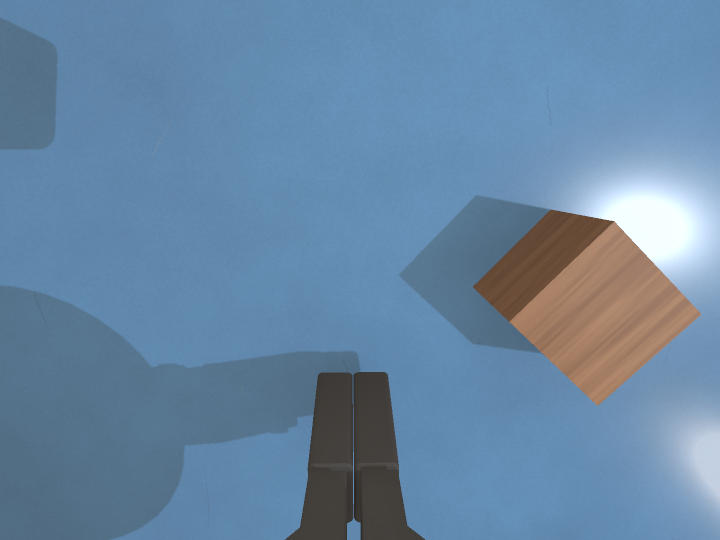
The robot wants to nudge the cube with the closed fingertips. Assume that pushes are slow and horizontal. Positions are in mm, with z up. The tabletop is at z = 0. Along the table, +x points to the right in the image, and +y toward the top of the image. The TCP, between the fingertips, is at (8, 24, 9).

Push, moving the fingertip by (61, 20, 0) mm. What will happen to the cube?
It slides, and turns counterclockwise by about 45° (seen from above).
